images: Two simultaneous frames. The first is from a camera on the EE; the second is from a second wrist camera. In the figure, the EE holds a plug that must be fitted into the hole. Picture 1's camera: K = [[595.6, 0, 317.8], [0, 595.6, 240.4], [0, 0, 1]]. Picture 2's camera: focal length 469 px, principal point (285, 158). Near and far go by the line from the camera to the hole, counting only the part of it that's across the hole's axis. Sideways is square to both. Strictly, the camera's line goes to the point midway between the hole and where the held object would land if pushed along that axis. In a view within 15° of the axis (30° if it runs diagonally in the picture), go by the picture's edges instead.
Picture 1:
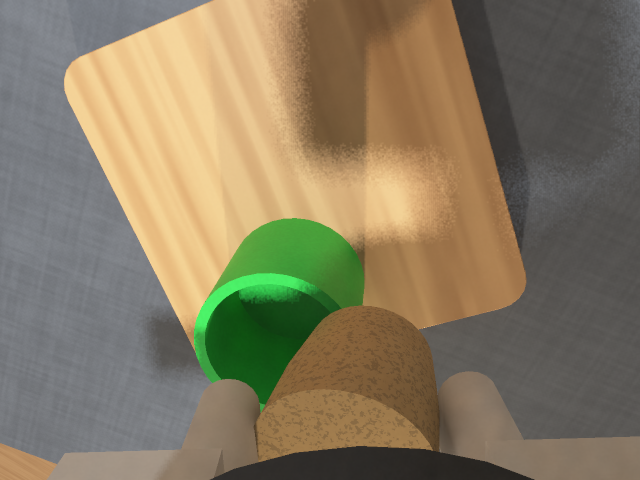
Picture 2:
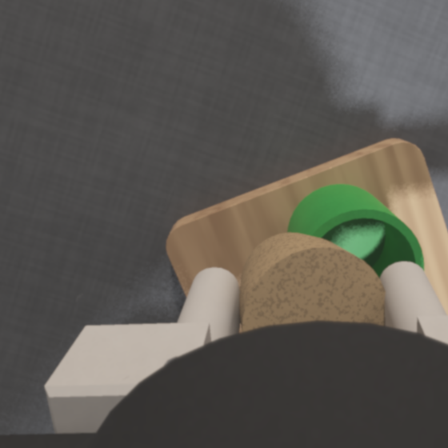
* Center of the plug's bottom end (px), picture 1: (369, 357)
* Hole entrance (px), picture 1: (274, 348)
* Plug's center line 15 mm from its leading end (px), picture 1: (357, 406)
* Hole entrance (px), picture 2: (361, 271)
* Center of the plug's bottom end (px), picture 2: (288, 279)
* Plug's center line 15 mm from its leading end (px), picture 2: (302, 299)
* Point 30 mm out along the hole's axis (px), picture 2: (396, 325)
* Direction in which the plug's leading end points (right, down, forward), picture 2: [-0.21, -0.07, 0.98]
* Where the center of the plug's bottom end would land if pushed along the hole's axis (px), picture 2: (288, 276)
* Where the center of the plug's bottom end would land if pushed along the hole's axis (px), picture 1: (370, 351)

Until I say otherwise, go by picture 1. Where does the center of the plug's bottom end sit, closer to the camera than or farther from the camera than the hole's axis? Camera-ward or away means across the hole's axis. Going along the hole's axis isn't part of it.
Closer

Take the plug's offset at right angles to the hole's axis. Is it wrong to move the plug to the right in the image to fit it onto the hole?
Yes

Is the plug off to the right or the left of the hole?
It's off to the right.

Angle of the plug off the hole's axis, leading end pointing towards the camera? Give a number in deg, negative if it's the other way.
+6

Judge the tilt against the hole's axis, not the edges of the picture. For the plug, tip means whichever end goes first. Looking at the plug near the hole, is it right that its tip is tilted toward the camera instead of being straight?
Yes

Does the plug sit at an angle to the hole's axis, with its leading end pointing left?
No

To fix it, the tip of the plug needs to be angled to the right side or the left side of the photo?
It needs to be angled to the left side.
